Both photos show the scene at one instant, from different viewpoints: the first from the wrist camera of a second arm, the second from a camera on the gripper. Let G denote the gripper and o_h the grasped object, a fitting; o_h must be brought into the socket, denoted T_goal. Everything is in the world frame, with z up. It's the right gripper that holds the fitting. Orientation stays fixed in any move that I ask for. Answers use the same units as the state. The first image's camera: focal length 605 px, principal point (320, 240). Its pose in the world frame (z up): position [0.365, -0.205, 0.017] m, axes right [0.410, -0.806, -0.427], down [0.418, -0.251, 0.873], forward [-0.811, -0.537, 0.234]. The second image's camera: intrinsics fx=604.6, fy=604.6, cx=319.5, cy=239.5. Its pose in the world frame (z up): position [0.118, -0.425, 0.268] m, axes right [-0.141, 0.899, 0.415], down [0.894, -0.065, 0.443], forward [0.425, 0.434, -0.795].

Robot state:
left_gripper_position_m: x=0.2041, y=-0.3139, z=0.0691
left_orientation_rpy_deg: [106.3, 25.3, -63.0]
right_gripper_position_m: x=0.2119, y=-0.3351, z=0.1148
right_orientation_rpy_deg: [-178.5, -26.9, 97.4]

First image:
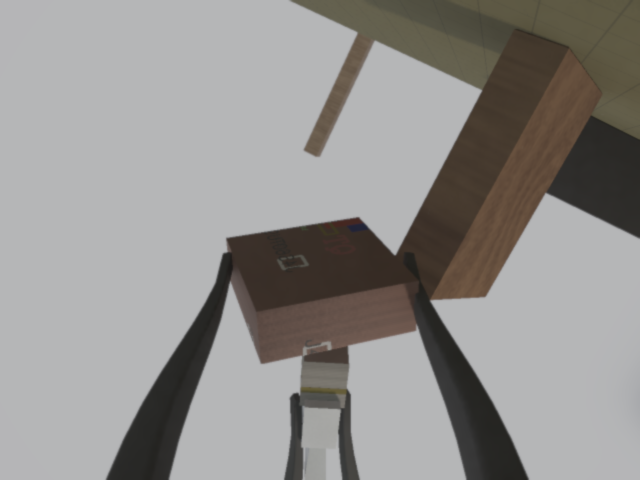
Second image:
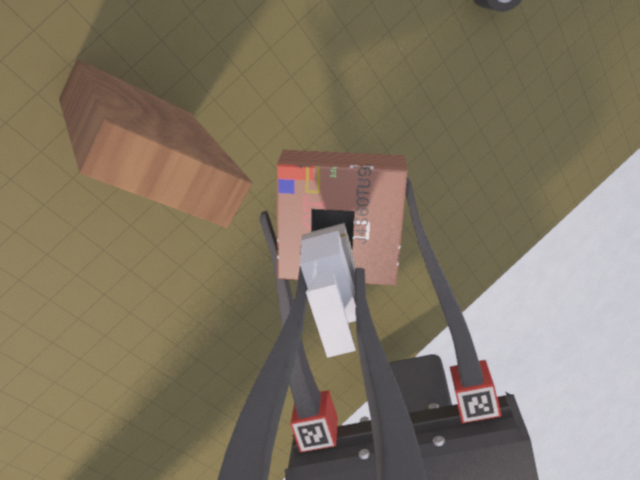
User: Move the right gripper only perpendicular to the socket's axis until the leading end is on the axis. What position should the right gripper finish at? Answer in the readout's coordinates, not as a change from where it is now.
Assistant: x=0.2129, y=-0.3347, z=0.1150
